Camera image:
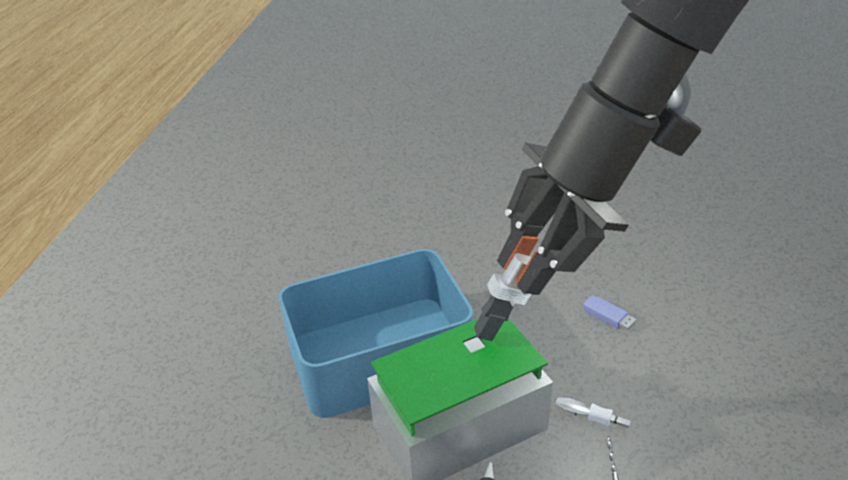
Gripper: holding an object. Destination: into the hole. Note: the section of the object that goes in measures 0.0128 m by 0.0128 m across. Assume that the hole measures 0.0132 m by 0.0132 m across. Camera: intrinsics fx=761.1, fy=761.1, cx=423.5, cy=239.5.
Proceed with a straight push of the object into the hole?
No. Swing the object's top 25° to the left and 10° nearer to the camera, pivoting on its tip. Twist it 18° anticlockwise, as seen from its top. Move the object 6 mm to the left and 4 mm nearer to the camera. Then push it straight in.
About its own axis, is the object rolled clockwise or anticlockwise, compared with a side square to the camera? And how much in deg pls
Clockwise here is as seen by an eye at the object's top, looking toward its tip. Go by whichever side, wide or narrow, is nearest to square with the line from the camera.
32° anticlockwise
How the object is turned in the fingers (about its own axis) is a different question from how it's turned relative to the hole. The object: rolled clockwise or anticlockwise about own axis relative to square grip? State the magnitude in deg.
18° clockwise
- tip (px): [482, 334]
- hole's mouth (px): [474, 343]
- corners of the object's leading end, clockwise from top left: [473, 327], [487, 330], [491, 341], [477, 338]
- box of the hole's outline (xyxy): [462, 334, 486, 352]
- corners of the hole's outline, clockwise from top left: [462, 341], [477, 334], [486, 345], [471, 352]
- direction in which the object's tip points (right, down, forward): [-0.40, 0.79, 0.46]
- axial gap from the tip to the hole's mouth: 5 mm
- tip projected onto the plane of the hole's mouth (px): [482, 339]
